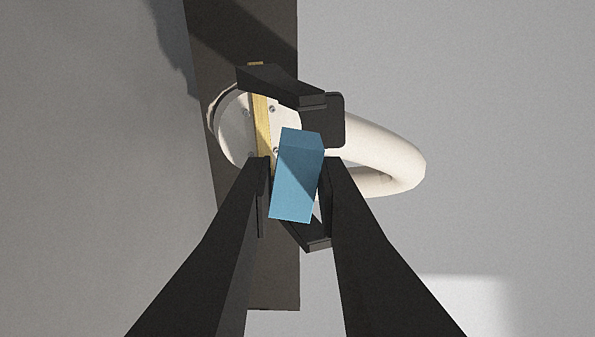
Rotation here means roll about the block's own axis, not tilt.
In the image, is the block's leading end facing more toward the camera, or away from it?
away
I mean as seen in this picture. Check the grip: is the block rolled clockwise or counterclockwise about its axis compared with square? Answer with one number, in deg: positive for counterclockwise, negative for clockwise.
-10
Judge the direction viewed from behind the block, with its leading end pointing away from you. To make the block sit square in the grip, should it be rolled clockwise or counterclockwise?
counterclockwise
